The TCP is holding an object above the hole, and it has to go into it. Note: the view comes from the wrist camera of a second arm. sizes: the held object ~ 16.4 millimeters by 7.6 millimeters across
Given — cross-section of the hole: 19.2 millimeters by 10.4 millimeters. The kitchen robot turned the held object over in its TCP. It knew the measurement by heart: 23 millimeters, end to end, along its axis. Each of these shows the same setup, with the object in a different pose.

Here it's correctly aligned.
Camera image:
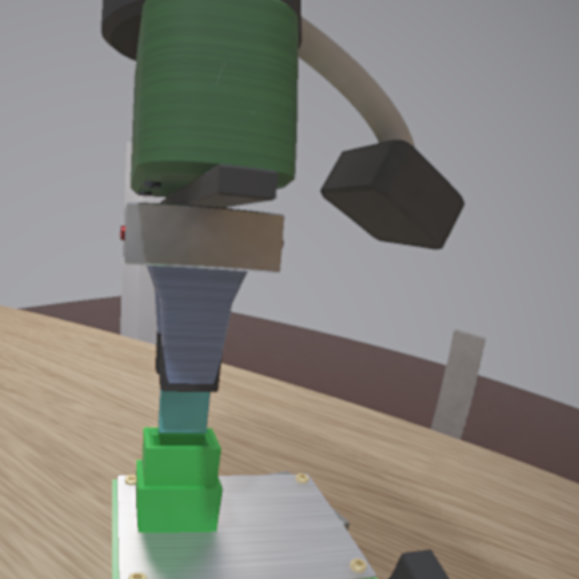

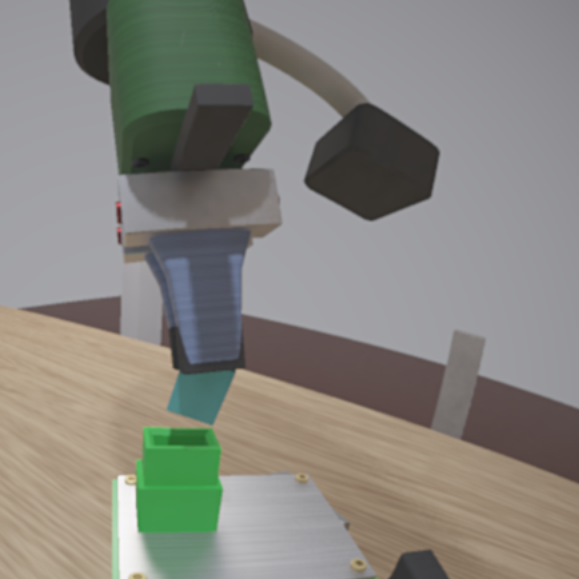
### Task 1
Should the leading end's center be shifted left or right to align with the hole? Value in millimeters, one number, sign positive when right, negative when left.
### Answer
-2.6

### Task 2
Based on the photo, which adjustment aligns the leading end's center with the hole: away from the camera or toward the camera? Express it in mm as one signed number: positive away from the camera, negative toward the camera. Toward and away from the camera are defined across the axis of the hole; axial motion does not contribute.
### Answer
+3.7

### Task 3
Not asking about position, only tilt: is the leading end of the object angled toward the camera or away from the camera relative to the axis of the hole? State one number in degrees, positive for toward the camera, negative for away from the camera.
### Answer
-17
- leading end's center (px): (190, 412)

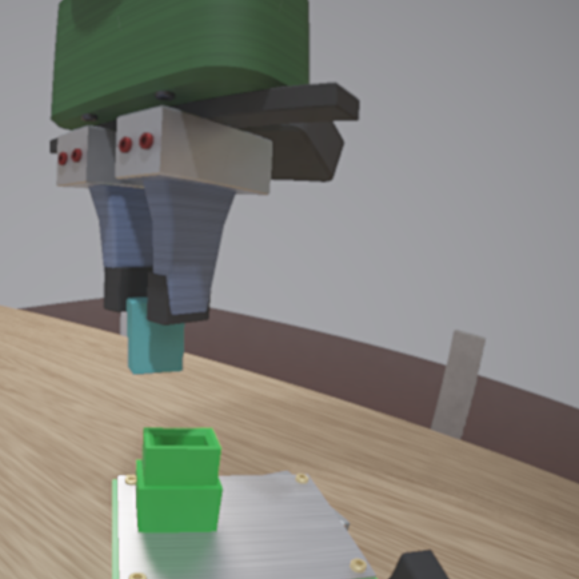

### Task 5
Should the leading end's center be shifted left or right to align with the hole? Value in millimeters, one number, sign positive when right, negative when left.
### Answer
+10.1

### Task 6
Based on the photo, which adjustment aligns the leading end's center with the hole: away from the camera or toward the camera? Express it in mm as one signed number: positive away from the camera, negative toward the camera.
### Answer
+6.4

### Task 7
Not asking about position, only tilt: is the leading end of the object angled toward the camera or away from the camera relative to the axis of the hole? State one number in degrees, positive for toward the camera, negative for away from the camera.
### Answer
0
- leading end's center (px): (155, 370)

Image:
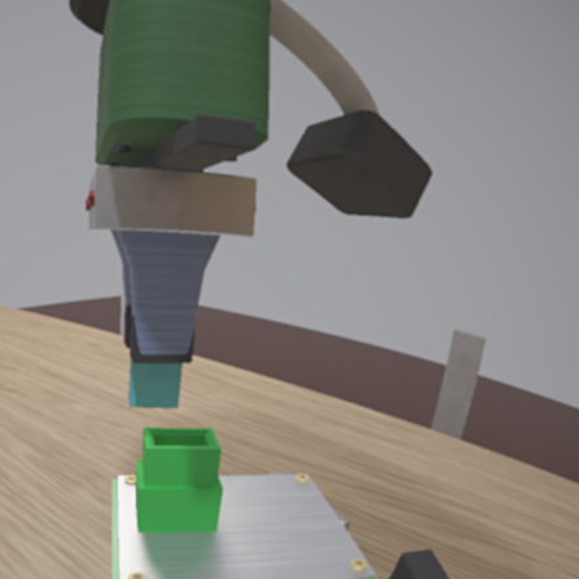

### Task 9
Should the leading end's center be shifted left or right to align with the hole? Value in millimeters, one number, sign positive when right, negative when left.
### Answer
+10.5

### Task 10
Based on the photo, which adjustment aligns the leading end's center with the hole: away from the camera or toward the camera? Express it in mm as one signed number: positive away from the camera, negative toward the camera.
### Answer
+2.1

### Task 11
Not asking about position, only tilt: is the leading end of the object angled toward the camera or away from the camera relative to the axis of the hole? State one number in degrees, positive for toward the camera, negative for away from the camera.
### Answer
0
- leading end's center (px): (152, 404)

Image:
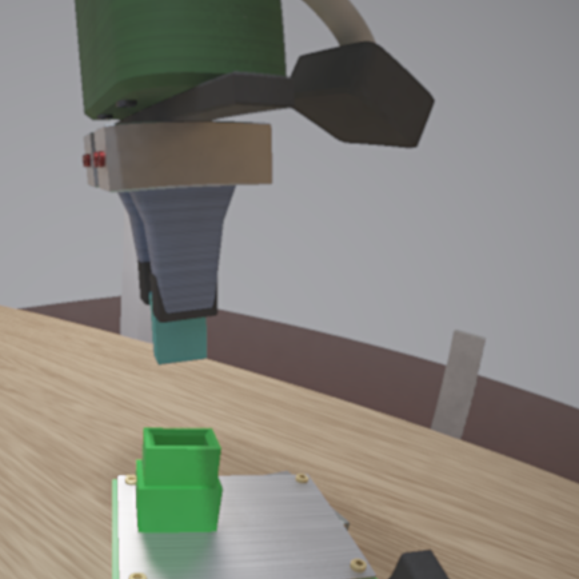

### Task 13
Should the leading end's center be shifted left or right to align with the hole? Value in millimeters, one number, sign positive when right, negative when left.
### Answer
+2.5

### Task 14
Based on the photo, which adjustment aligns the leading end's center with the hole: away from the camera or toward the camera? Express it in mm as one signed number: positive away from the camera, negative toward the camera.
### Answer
-1.0

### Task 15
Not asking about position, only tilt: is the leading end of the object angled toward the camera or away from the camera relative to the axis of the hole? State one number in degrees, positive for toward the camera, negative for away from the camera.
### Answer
-10
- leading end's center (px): (179, 358)

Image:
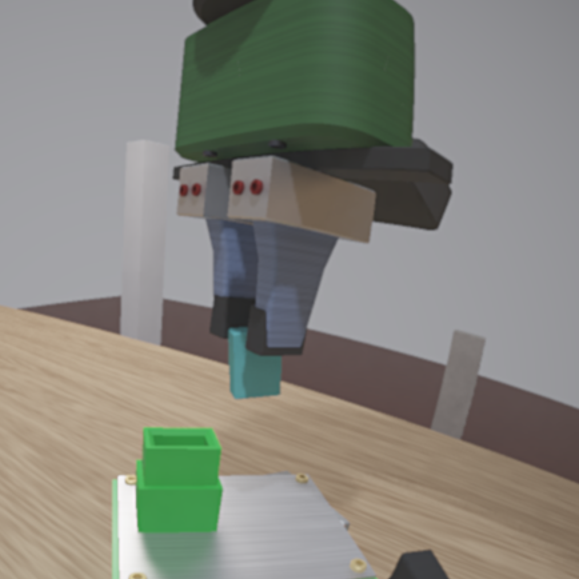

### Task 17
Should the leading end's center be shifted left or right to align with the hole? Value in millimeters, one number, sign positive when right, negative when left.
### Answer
-24.0

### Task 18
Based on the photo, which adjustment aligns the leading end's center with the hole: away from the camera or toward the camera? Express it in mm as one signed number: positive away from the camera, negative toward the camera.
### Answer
-5.3

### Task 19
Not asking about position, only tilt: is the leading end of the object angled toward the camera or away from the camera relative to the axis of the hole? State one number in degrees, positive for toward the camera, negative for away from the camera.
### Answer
-2
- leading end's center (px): (254, 394)

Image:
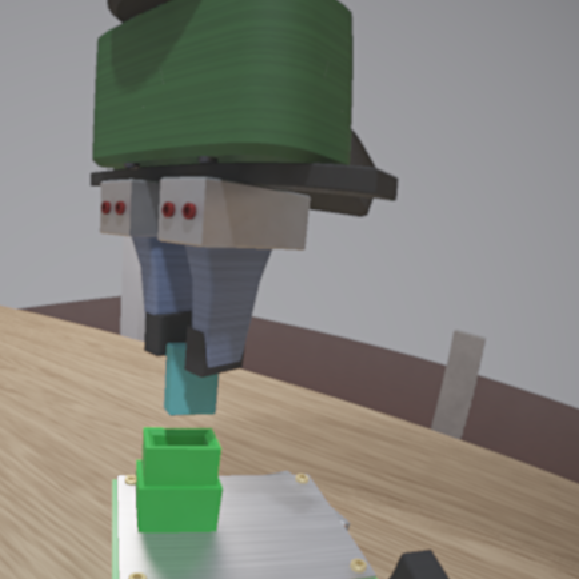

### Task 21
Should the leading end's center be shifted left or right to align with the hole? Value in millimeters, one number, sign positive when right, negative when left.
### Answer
-2.2

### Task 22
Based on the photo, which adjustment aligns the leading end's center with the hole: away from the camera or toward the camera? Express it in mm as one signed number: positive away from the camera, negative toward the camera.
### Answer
+2.3

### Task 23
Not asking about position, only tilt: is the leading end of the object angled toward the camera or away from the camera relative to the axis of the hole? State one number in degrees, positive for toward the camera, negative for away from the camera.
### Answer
+4
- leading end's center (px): (189, 412)
